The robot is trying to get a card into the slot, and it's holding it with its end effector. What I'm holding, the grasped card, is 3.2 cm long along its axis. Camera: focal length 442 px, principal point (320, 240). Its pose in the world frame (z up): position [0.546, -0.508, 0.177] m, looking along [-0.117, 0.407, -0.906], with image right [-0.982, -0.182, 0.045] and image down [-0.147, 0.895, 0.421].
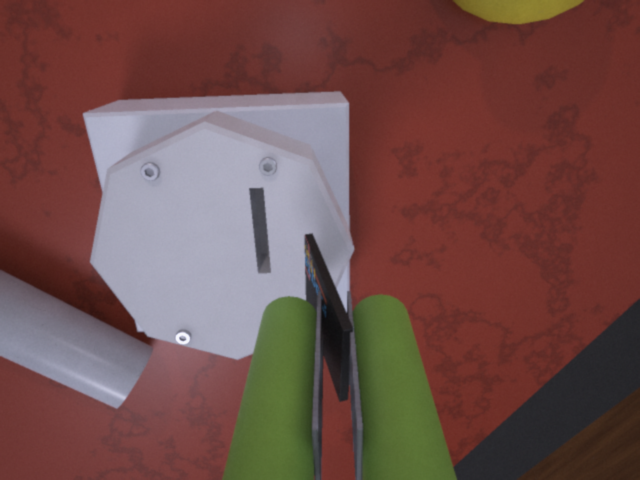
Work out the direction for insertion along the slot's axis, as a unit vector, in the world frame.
[0.00, 0.00, -1.00]

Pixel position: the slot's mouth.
(260, 232)

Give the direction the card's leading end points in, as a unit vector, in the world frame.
[0.25, -0.17, -0.95]

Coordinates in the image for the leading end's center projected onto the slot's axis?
(257, 247)

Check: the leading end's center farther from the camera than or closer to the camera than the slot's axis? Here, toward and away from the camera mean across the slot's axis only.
farther

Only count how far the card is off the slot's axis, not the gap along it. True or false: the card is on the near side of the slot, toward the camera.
False

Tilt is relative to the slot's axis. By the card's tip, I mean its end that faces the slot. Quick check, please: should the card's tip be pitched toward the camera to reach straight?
No

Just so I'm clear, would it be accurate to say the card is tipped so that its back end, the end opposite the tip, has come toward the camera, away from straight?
No

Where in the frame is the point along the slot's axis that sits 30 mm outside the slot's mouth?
(249, 289)

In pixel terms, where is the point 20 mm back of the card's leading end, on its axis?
(330, 325)

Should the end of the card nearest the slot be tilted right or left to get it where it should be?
right

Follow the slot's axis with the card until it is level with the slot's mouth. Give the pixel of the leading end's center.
(308, 253)

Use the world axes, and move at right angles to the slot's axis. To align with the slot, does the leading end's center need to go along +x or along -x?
+x

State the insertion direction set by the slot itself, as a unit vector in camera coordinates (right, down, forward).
[-0.04, -0.42, 0.91]

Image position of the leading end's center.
(308, 269)

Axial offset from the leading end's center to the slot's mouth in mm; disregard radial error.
10 mm

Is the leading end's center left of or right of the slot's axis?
right

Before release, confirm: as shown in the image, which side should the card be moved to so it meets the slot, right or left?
Left

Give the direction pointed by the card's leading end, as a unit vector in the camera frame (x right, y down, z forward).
[-0.26, -0.59, 0.77]
